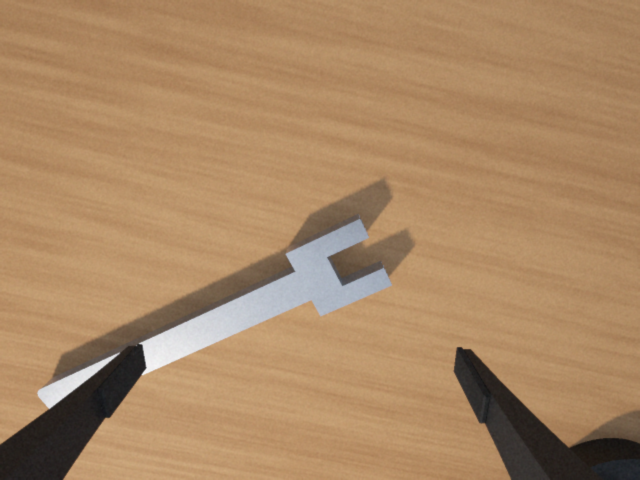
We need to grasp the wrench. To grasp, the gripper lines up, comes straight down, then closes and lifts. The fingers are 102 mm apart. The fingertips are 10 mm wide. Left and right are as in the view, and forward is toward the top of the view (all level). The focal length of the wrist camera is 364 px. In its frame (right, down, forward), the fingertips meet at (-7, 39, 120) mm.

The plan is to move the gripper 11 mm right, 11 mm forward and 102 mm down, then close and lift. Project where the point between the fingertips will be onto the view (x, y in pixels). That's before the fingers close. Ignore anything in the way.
(331, 234)

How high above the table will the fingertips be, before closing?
2 mm

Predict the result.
It swings in the fingers, since they grip too far from its center of mass.

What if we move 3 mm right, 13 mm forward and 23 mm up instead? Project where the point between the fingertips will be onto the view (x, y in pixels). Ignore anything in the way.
(302, 370)

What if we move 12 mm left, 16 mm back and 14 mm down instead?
(270, 370)

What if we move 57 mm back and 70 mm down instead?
(310, 367)

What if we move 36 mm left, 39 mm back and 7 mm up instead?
(195, 465)

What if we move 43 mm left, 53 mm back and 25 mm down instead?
(208, 421)
